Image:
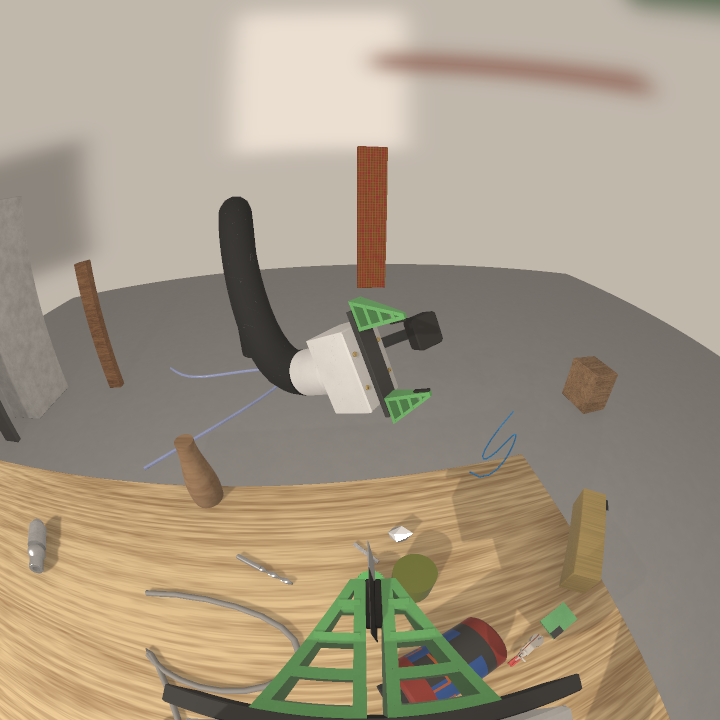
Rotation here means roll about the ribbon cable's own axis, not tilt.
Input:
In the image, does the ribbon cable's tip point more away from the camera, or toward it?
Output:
Away

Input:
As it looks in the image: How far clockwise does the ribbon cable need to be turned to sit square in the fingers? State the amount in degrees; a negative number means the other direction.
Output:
8.7

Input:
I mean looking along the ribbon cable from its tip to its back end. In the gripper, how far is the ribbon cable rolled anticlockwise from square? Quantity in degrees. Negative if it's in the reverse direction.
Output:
-8.7
